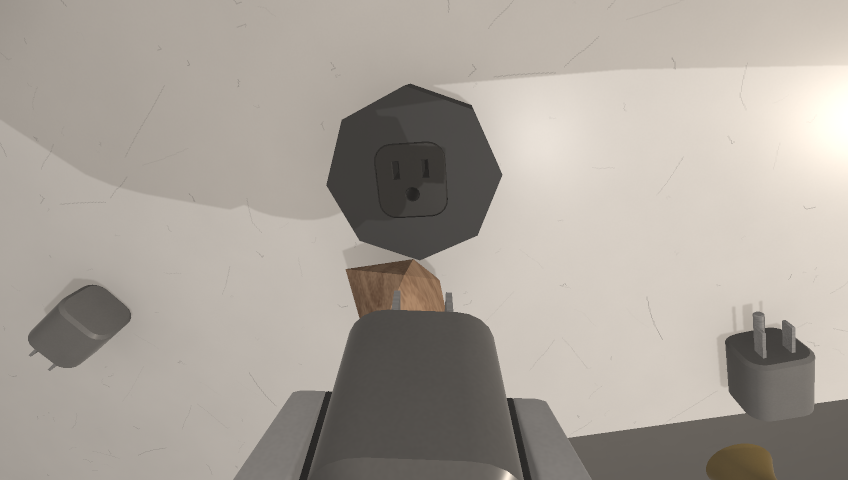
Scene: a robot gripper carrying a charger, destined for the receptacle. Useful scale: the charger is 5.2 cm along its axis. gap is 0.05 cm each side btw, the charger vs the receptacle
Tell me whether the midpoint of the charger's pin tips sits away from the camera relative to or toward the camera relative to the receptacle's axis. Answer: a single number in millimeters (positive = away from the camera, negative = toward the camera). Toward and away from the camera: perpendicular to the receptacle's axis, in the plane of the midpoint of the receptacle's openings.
11

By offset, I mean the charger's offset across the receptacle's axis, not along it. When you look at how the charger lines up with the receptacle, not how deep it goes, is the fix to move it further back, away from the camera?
No

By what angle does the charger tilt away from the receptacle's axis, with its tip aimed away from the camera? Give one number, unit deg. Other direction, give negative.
-2.0

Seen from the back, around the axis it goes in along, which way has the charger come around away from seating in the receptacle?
Clockwise

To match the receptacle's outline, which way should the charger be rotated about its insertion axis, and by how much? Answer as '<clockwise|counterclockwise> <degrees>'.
counterclockwise 6.4

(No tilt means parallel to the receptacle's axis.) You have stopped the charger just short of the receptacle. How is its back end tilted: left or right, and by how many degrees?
Right, 3.8°

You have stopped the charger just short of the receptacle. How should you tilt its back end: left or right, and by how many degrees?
Left, 3.8°

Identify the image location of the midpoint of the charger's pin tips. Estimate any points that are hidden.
(422, 318)

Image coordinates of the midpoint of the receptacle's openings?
(411, 181)

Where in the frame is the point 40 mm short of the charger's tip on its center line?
(417, 460)

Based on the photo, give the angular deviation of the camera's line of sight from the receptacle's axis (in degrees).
15.6 degrees

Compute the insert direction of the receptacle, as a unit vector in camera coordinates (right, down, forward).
[0.07, -0.38, 0.92]

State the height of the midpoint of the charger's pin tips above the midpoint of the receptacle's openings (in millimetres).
85 mm

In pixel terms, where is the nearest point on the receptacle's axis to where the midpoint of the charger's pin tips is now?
(375, 268)

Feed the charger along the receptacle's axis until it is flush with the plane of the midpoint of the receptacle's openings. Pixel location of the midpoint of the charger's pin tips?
(437, 211)
